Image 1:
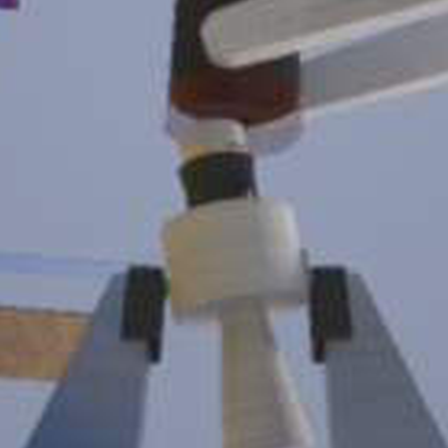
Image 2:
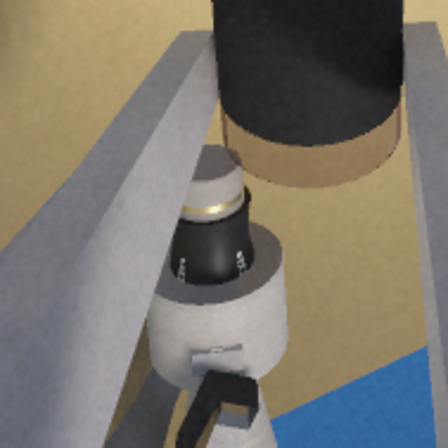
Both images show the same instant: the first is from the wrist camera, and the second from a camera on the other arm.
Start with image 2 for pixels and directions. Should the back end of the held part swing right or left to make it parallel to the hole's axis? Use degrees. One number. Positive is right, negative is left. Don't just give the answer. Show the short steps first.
Leading end at (204, 162)
30 mm back along its center line: (218, 333)
If it were straight, that would be at (217, 305)
The difference has a component of 1.2 px right
At about 6.27 px/mm, that's 1.2 / 6.27 = 0.2 mm
Its back end leans asin(0.2 / 30) = 0° that way
Answer: 0

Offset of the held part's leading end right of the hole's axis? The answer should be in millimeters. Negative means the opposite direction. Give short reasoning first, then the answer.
Leading end at (204, 162), hole at (311, 126)
Gap along the axis ≈ 7.8 mm
Pushed straight in, it lands at (200, 121)
Its miss has a component of 110.4 px left
Scale that way ≈ 6.85 px/mm
Offset = 110.4 / 6.85 = 16.1 mm
Answer: -16.1

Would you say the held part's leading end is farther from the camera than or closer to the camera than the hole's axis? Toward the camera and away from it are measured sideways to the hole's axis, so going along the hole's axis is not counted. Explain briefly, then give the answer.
Image 2: leading end at (204, 162), hole at (311, 126)
Image 1: leading end at (210, 133), hole at (232, 132)
Let g be the gap along the axis, d the offset away from image 2's camera, and s the offset to the right in image 2
s ≈ -16.1 mm
In image 2 it looks 4.6 mm out along the axis: 0.77 g - 0.64 d - 0.04 s = 4.6
In image 1 it looks -3.8 mm across the axis (right is positive): -1.0 d + 0.03 s = -3.8
Solving: g = 7.9 mm, d = 3.3 mm
Answer: Farther

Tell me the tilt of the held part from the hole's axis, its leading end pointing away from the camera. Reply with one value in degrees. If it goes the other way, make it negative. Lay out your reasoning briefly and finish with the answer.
Leading end at (204, 162)
30 mm back along its center line: (218, 333)
If it were straight, that would be at (217, 305)
The difference has a component of 30.2 px closer to the camera
At about 5.16 px/mm, that's 30.2 / 5.16 = 5.9 mm
Its back end leans asin(5.9 / 30) = 11° that way, so its leading end points farther from the camera
Answer: 11
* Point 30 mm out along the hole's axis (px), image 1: (227, 284)
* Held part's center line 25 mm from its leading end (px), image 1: (235, 272)
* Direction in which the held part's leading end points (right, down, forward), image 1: [-0.17, -0.82, 0.55]
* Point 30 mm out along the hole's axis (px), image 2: (316, 277)
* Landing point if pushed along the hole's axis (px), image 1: (212, 93)
